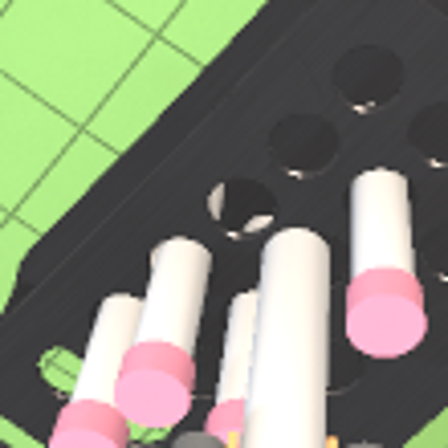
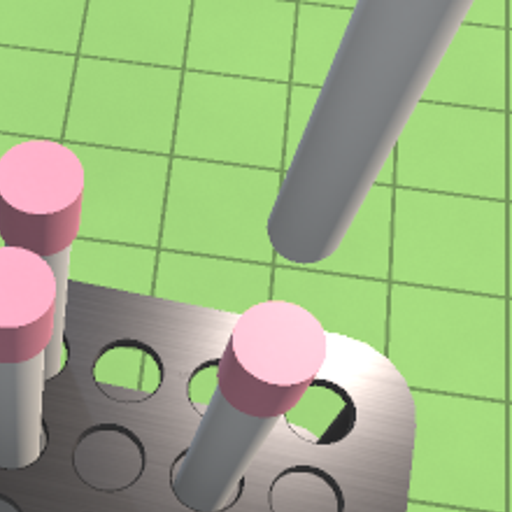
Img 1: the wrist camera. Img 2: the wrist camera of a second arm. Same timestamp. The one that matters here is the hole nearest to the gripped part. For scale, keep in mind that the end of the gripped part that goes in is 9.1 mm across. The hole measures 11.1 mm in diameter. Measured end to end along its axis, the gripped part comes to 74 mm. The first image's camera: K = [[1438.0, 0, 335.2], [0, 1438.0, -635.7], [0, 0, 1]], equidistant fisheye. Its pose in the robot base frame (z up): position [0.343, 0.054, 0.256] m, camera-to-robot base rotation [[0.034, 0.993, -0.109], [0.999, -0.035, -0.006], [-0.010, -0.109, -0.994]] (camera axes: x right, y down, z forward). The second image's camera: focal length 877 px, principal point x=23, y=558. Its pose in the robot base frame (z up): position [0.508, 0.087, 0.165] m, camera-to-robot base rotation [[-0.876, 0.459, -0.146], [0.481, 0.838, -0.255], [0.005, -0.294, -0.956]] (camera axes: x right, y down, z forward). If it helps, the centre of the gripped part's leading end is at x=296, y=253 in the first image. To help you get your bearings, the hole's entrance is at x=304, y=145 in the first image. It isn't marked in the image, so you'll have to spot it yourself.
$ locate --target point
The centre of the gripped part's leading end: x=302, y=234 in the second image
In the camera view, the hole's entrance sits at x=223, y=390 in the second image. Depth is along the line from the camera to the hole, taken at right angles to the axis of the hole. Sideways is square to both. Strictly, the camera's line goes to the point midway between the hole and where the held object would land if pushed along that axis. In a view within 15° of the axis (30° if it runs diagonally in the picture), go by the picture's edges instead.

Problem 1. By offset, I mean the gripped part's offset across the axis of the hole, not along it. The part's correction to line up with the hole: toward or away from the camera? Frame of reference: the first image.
Away

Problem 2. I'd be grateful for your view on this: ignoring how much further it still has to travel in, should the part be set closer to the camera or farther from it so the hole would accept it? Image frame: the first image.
farther

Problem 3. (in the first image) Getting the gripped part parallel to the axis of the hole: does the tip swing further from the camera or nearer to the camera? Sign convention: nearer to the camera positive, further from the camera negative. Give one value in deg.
0
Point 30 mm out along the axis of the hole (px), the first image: x=298, y=228
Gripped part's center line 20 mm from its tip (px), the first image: x=291, y=326
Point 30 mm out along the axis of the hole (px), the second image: x=273, y=283
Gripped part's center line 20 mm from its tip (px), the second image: x=363, y=106
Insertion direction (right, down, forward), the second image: [0.00, 0.29, 0.96]
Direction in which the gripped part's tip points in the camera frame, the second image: [-0.01, 0.29, 0.96]
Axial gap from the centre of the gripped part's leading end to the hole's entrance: 39 mm
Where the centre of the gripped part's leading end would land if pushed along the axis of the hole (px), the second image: x=228, y=388
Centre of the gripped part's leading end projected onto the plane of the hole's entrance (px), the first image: x=305, y=140

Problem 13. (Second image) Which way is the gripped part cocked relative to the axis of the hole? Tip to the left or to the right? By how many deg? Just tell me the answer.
0°
